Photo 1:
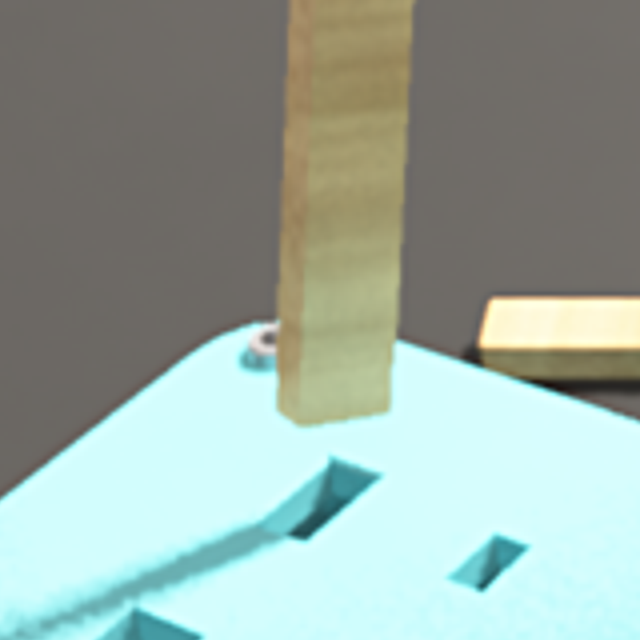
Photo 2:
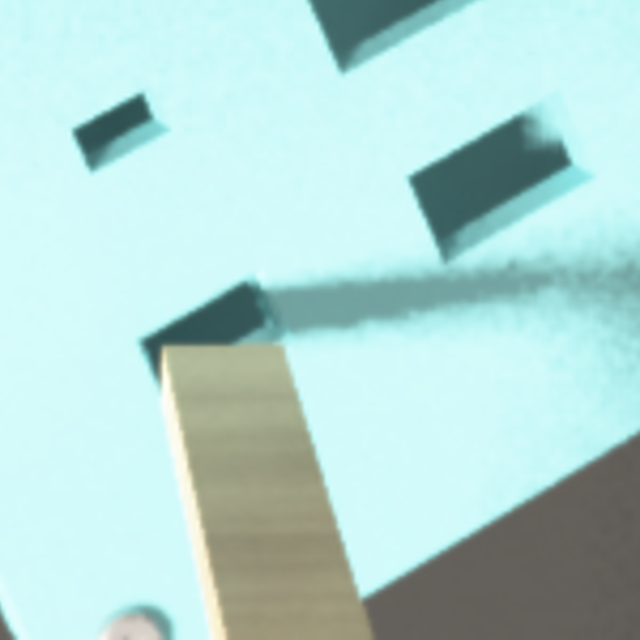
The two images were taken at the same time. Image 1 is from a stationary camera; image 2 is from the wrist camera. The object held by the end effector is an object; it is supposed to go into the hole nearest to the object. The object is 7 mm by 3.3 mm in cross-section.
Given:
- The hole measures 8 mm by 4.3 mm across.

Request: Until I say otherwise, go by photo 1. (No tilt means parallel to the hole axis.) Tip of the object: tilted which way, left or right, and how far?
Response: 10° to the left

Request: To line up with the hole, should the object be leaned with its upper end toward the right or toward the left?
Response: Its upper end should be leaned toward the left.

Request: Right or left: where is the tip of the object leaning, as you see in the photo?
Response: left

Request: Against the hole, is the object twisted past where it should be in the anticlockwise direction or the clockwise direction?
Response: clockwise

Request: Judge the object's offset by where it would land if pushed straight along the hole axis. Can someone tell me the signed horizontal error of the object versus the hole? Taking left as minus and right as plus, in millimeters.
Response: +1.8 mm

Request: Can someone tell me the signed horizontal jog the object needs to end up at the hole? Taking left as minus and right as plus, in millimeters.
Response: -1.8 mm

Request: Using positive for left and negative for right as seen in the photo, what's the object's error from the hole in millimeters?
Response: -1.8 mm

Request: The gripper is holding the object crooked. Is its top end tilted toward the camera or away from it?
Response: away

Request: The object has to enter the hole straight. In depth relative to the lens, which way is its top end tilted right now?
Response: Away from the lens
